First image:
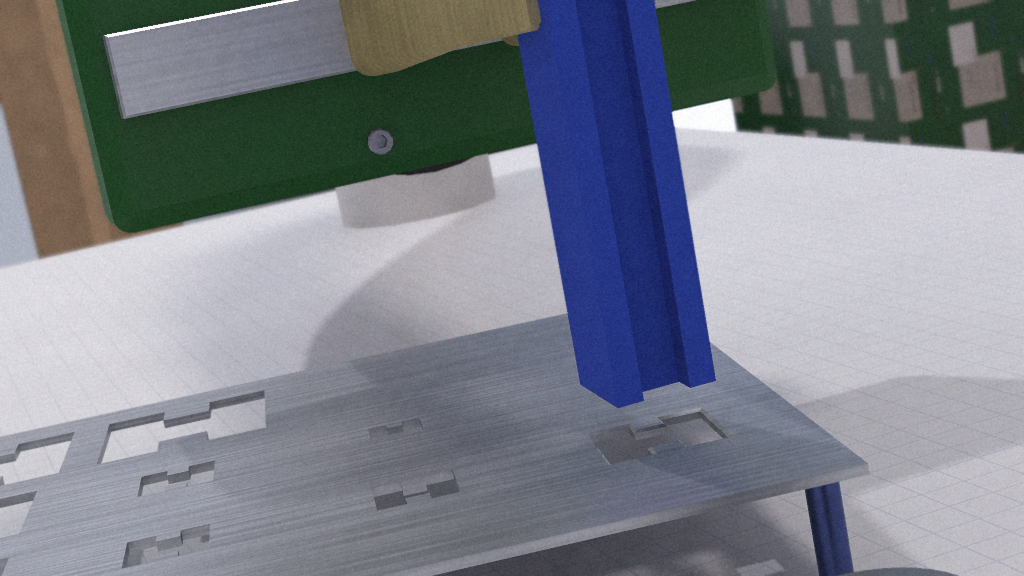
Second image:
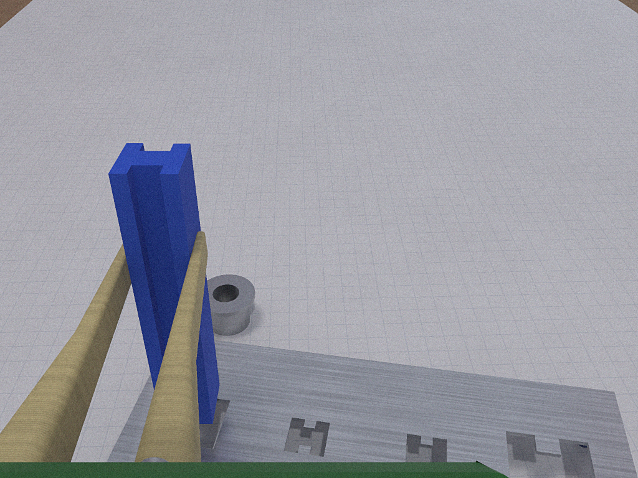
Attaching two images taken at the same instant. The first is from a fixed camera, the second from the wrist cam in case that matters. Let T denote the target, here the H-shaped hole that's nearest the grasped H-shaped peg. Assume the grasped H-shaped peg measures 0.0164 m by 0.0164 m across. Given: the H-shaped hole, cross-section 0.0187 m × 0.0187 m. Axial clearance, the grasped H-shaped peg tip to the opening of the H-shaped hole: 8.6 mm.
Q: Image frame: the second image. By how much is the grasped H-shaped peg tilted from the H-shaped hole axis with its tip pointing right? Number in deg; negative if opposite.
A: -1
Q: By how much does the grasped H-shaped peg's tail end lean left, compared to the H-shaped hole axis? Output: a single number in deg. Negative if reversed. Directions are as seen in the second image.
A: -1
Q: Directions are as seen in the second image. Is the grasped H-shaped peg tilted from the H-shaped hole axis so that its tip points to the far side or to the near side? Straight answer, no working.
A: Near side
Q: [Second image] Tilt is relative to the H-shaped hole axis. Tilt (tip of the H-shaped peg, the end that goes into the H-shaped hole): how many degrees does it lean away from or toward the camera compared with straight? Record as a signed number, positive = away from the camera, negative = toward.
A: -2°
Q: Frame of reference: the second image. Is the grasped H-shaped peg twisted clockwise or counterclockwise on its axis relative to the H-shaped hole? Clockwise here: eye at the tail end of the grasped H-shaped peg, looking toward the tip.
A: Counterclockwise
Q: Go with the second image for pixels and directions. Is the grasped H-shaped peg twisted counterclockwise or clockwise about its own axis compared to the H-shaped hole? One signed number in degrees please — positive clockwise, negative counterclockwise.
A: -10
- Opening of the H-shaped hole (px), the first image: (657,434)
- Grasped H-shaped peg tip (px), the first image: (646,382)
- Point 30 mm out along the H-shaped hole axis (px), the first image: (623,250)
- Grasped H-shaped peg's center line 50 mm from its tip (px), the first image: (592,68)
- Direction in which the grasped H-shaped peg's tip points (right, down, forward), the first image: [0.18, 0.96, 0.23]
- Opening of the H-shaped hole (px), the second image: (194,419)
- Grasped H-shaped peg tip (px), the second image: (191,403)
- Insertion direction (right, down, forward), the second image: [0.00, 0.80, 0.60]
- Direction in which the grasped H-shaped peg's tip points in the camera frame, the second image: [-0.01, 0.82, 0.57]
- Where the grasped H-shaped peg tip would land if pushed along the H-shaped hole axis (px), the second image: (194,419)
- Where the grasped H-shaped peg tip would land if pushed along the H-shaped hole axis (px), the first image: (656,435)
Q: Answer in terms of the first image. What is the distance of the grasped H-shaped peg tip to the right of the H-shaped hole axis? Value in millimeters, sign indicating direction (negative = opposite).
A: -0.1
